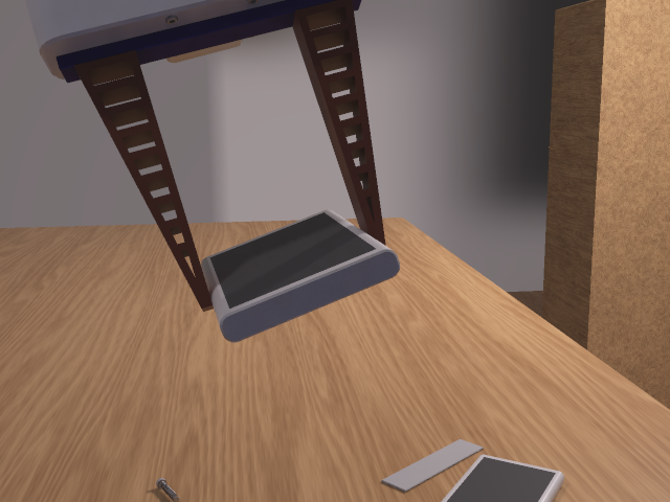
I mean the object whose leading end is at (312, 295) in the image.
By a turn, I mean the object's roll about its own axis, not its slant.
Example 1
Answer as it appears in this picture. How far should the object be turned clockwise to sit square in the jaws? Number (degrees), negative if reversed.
5
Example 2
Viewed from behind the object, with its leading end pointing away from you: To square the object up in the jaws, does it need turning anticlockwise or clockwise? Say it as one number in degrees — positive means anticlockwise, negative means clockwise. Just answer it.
5
